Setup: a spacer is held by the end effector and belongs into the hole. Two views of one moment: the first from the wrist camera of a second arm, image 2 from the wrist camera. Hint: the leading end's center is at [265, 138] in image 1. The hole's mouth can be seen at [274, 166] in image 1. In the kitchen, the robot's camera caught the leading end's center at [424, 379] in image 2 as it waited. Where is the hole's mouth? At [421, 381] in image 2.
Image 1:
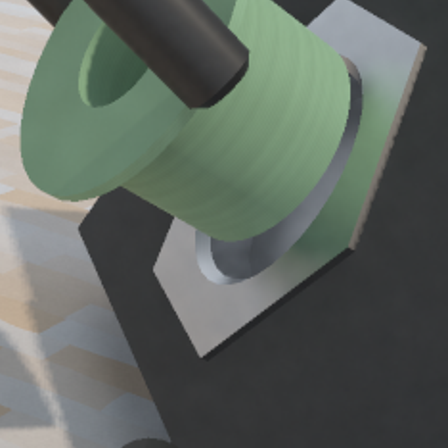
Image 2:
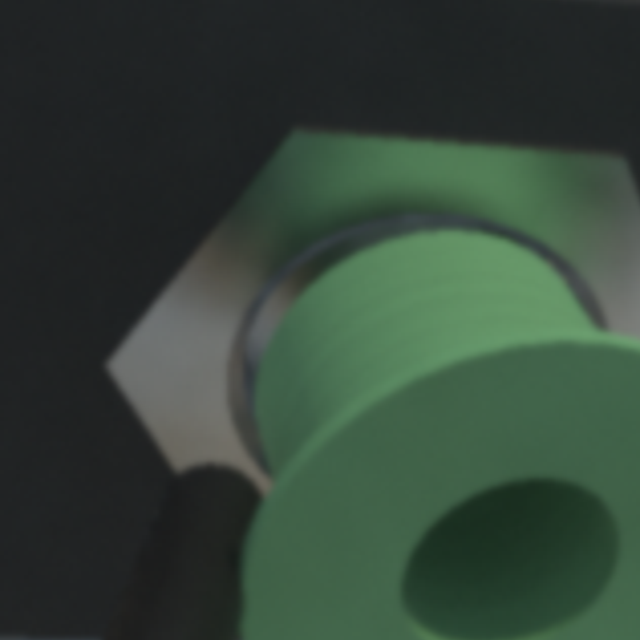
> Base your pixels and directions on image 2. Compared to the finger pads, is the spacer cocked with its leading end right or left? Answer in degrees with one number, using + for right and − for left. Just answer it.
-16
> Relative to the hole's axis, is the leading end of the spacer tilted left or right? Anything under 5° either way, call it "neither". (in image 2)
left
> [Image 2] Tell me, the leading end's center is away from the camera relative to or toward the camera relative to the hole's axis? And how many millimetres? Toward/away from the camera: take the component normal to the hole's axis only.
toward, 3.3 mm
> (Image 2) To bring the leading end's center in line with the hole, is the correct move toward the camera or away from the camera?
away
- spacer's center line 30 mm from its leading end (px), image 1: [136, 53]
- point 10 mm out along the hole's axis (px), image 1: [230, 139]
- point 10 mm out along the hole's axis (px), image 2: [430, 433]
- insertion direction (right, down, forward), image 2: [-0.12, -0.50, 0.85]
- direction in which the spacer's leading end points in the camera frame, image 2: [-0.28, -0.48, 0.83]
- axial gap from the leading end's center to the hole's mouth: 4.3 mm
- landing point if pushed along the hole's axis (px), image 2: [420, 358]
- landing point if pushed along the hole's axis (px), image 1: [283, 150]
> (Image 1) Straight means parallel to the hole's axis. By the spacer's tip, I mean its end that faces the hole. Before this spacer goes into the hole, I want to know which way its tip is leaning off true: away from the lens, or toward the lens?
Away from the lens
